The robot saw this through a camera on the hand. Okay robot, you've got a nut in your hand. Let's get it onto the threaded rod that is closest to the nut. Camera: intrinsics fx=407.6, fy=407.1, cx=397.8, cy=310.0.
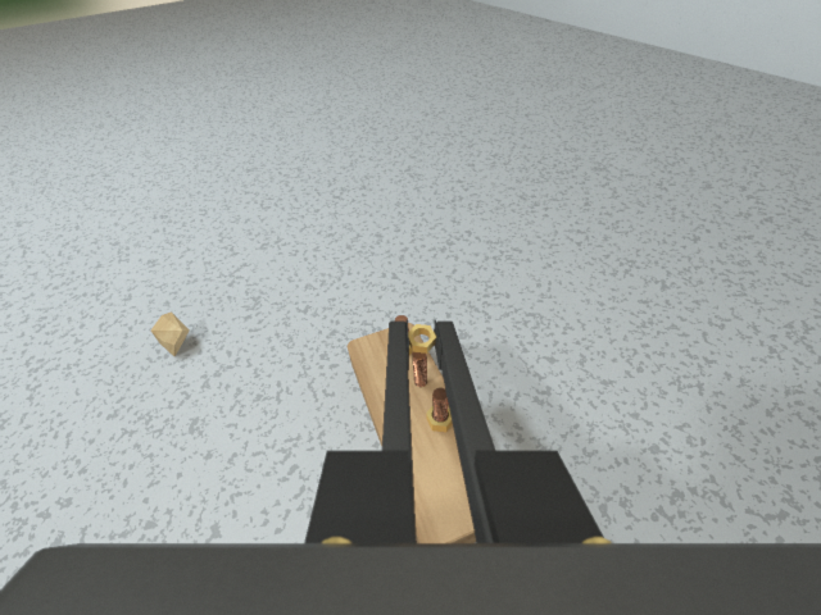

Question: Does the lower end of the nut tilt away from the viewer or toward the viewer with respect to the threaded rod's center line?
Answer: Away
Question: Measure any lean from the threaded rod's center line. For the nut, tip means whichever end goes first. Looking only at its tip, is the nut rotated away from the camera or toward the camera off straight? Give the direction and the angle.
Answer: Away from the camera, 9°
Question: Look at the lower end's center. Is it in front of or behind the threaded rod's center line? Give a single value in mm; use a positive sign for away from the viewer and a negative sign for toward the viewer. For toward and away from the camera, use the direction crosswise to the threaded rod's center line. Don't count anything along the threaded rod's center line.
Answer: 0.4
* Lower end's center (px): [421, 342]
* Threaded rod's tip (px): [419, 353]
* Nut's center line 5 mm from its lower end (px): [421, 335]
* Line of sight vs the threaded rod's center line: 37°
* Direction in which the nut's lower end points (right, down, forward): [0.06, 0.57, 0.82]
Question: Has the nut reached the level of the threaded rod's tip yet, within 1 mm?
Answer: No
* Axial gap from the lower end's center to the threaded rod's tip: 6.7 mm
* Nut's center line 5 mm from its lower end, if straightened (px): [421, 333]
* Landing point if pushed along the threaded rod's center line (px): [422, 352]
